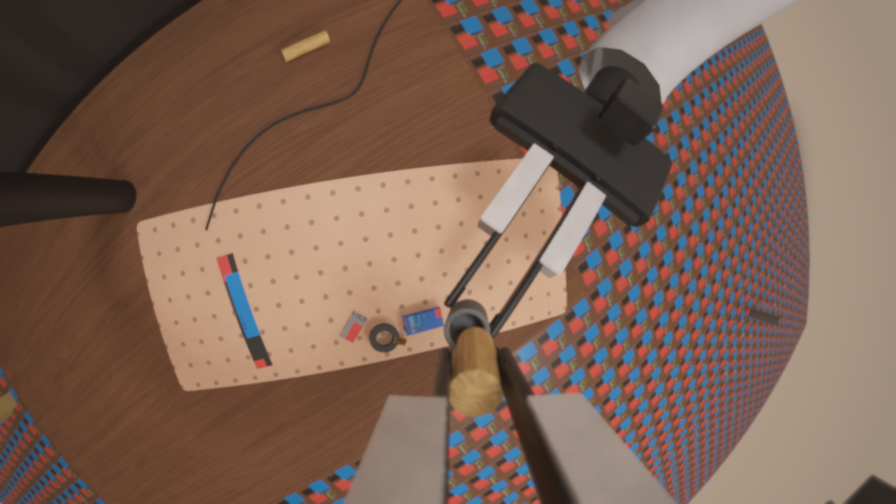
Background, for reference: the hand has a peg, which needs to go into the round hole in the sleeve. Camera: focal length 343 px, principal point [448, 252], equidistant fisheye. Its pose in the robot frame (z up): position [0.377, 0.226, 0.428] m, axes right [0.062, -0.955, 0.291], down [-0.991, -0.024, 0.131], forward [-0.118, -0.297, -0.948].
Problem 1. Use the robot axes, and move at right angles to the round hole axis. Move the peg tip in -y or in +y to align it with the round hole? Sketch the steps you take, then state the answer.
Move right ≈ -4.5 mm, along [0.05, -0.93, 0.36]
Move away from the camera ≈ -5.8 mm, along [-0.99, -0.01, 0.11]
y: -4.5 × -0.93 + -5.8 × -0.01 = 4.2 mm
Final answer: +y

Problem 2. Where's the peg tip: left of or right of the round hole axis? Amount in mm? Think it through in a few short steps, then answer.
Tip at [475, 344], round hole at [466, 331]
Gap along the axis ≈ 3.9 mm
Pushed straight in, it lands at [475, 342]
Its miss has a component of 8.7 px right
Scale that way ≈ 1.94 px/mm
Offset = 8.7 / 1.94 = 4.5 mm
Final answer: Right, 4.5 mm

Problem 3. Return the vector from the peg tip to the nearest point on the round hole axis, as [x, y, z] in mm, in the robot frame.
[5.6, 4.3, -2.3]

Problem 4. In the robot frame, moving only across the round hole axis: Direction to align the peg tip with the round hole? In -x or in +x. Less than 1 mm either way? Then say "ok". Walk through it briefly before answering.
Move right ≈ -4.5 mm, along [0.05, -0.93, 0.36]
Move away from the camera ≈ -5.8 mm, along [-0.99, -0.01, 0.11]
x: -4.5 × 0.05 + -5.8 × -0.99 = 5.5 mm
Final answer: +x

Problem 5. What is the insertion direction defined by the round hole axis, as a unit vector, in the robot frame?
[-0.10, -0.37, -0.93]

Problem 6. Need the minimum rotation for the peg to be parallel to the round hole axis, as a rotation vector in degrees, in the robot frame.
[0, 0, 0]

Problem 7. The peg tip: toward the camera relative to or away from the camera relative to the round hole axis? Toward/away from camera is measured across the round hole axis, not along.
Away

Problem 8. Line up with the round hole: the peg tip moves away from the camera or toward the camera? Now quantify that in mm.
Toward, 5.8 mm

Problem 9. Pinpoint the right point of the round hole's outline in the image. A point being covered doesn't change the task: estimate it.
[484, 331]

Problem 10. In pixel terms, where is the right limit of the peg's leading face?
[492, 344]

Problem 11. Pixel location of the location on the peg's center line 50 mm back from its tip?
[475, 382]

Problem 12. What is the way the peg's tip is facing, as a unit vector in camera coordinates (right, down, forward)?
[0.07, -0.02, 1.00]

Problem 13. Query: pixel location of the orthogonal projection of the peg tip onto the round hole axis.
[466, 333]
